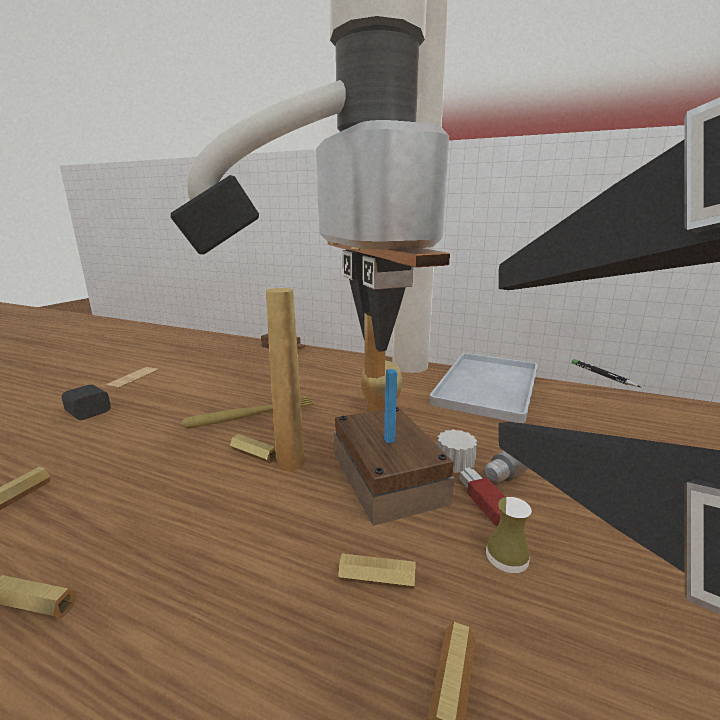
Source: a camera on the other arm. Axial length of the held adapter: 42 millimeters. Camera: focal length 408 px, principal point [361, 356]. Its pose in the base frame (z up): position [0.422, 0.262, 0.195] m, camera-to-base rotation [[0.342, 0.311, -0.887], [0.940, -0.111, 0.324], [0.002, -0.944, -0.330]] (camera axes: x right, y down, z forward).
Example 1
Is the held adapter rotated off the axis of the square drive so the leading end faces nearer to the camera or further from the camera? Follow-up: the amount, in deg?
further, 1°
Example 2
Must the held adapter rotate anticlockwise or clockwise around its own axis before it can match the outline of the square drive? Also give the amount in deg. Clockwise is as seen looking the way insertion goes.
anticlockwise, 4°
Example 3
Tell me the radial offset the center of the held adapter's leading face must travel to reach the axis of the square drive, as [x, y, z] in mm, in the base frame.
[-4.4, 14.3, 0.0]
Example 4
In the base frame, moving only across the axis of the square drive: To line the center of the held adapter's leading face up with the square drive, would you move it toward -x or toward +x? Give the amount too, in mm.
-x, 4.4 mm
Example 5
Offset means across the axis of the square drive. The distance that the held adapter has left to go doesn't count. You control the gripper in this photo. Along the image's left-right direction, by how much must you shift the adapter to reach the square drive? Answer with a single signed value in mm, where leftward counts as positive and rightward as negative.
-11.4 mm
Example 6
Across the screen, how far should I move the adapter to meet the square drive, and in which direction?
11.4 mm to the right
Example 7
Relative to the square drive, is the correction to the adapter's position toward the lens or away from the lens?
Away from the lens
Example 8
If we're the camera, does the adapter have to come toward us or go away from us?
away from us
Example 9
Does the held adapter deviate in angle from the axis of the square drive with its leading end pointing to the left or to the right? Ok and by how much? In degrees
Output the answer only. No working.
0°
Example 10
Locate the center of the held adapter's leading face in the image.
[374, 374]
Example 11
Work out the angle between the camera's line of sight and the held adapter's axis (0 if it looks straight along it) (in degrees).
67°
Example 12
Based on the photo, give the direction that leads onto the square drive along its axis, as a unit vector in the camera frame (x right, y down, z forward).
[0.00, 0.94, 0.33]
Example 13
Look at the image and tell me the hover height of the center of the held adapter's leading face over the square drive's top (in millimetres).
0.2 mm
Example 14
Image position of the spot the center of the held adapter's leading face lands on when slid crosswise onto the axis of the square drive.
[391, 369]
